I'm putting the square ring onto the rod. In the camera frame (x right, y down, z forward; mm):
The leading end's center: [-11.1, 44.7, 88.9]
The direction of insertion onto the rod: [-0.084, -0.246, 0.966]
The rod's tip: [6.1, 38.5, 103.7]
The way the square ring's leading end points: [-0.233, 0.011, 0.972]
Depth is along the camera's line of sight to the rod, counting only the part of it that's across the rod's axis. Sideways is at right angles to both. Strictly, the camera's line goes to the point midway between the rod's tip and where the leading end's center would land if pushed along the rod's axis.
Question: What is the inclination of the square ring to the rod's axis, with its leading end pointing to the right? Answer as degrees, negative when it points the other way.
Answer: -10
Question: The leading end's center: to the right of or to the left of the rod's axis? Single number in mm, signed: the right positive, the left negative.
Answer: -18.5
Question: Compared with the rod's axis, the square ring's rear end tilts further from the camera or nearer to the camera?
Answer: nearer
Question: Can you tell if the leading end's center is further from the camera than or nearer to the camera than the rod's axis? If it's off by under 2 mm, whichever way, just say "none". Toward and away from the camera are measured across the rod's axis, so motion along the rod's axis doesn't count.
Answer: none
